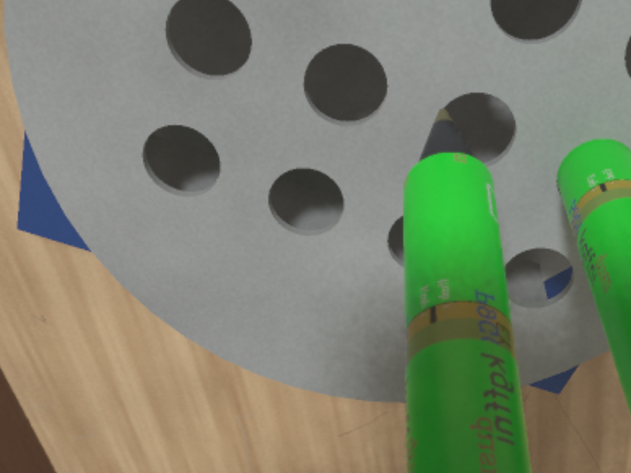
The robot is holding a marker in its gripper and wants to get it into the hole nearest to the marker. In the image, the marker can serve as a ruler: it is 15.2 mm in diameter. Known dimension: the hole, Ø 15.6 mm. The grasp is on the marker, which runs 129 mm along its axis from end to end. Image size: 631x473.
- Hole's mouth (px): (474, 132)
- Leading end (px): (442, 111)
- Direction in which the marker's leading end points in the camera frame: [0.02, -0.75, 0.66]
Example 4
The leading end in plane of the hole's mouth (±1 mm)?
Yes
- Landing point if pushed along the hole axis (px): (442, 111)
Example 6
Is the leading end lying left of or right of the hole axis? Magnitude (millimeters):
Left, 5.6 mm
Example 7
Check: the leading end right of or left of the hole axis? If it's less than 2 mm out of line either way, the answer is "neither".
Left
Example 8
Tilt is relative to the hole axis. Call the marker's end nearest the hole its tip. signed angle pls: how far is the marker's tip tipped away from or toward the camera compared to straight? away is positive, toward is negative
-13°
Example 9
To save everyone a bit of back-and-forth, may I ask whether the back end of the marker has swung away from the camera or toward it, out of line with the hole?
Away
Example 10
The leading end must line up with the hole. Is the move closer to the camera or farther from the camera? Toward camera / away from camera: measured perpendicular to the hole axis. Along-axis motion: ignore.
Farther
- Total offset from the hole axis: 7.5 mm
